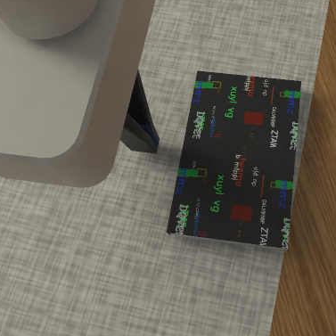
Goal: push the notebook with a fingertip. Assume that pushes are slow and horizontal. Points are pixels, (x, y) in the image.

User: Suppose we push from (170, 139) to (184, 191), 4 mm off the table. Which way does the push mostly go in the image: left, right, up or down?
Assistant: down

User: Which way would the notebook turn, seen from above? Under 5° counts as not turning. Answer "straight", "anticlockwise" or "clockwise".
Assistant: anticlockwise
